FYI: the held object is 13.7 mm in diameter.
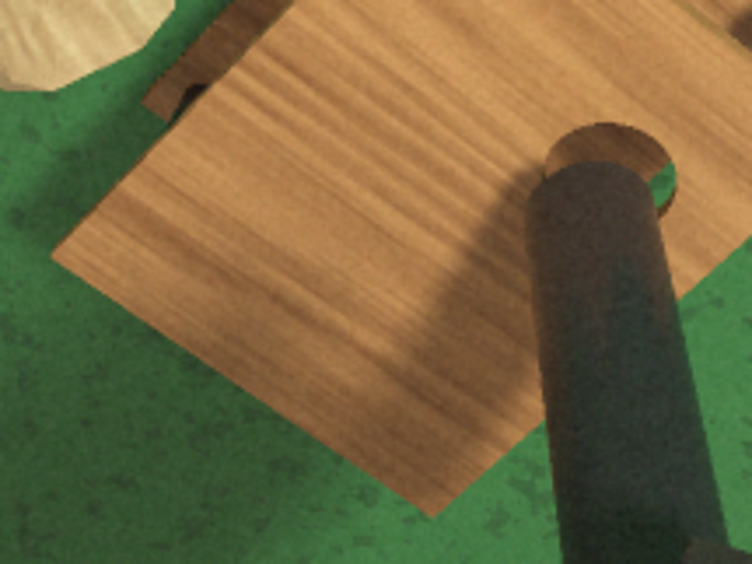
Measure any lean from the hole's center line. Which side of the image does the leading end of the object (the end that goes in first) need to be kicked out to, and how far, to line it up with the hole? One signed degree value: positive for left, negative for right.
-12°
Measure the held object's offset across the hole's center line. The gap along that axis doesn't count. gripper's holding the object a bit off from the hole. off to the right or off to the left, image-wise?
to the left
